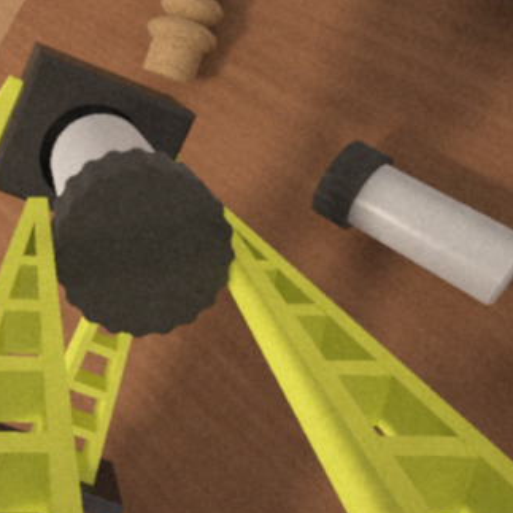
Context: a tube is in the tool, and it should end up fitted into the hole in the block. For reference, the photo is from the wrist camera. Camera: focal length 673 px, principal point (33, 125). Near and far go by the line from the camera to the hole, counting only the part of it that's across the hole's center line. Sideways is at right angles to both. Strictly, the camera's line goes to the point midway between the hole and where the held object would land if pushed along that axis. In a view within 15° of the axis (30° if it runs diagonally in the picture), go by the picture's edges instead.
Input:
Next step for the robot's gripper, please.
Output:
It's lined up and straight, so slide it straight in.

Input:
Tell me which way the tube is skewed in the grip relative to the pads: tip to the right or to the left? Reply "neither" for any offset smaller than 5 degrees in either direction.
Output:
neither

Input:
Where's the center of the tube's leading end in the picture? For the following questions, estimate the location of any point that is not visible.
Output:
(99, 160)

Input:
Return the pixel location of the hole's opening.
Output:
(92, 157)

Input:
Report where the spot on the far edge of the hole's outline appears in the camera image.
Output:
(114, 203)

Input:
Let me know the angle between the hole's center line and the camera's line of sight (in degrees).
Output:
16.3 degrees

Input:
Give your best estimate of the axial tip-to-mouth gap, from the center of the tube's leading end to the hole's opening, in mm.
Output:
5.1 mm

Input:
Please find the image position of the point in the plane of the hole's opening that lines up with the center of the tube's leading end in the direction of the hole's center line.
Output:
(96, 155)
